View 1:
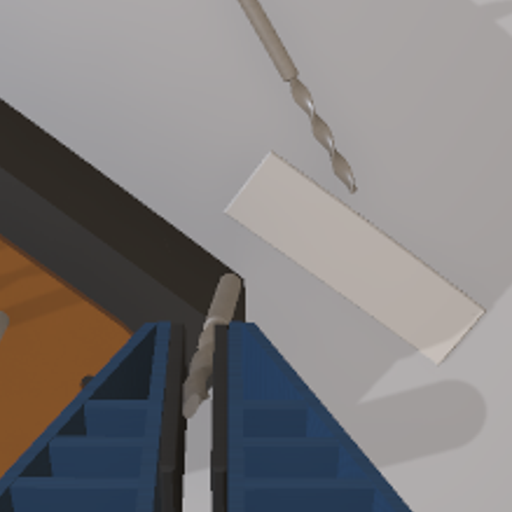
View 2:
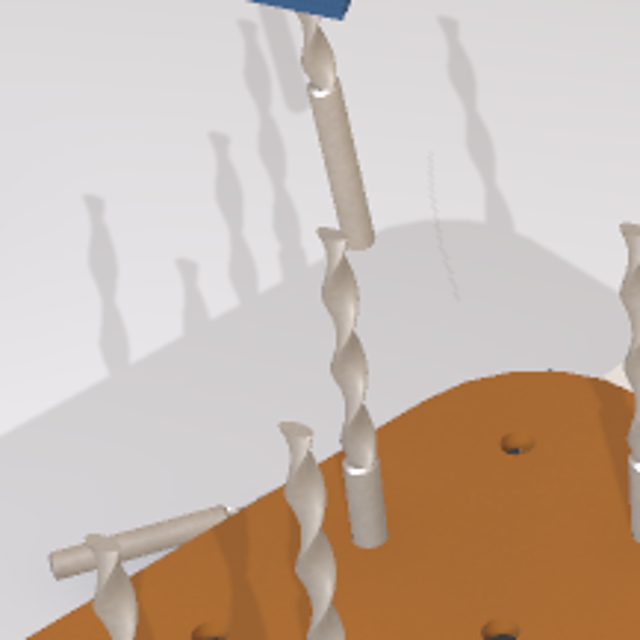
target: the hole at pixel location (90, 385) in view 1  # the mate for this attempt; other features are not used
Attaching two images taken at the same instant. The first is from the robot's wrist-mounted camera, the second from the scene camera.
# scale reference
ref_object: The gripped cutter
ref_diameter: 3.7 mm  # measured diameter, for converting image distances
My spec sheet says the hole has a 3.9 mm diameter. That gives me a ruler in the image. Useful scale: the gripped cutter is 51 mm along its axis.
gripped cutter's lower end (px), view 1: (230, 283)
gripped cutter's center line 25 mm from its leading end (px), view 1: (214, 333)
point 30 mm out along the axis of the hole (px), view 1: (68, 468)
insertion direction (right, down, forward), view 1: [0.00, -0.44, 0.90]
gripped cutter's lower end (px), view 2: (359, 242)
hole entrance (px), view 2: (517, 443)
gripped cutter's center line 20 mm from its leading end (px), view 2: (328, 104)
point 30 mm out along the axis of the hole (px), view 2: (499, 215)
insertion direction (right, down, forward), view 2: [0.02, 0.80, 0.61]
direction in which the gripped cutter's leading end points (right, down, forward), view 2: [0.09, 0.74, 0.67]
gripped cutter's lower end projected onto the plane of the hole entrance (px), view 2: (365, 288)
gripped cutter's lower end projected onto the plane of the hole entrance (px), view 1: (230, 269)
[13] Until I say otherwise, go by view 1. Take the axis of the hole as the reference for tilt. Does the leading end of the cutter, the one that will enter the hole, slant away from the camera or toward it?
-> away
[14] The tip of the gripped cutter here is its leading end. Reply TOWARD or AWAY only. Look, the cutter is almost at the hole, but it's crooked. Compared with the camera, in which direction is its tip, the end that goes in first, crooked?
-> AWAY
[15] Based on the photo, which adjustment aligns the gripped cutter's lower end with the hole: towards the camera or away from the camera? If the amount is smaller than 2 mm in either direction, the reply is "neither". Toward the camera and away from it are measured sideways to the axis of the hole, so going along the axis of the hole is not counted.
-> away
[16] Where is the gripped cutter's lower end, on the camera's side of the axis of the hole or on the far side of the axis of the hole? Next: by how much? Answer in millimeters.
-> 26 mm to the camera's side
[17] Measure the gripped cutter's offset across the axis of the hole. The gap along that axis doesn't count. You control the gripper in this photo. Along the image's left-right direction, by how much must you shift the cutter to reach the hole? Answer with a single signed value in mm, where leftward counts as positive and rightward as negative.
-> +21 mm
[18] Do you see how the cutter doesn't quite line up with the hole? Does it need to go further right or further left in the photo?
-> It needs to go further left.
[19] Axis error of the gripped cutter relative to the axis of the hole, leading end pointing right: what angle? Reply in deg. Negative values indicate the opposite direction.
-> +6
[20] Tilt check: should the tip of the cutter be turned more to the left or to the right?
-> left
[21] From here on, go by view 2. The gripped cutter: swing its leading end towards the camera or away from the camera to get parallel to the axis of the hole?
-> towards
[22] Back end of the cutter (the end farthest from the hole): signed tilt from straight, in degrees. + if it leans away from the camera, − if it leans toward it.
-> -4°
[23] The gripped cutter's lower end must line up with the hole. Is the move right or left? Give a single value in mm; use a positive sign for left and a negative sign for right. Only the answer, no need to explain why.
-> -15
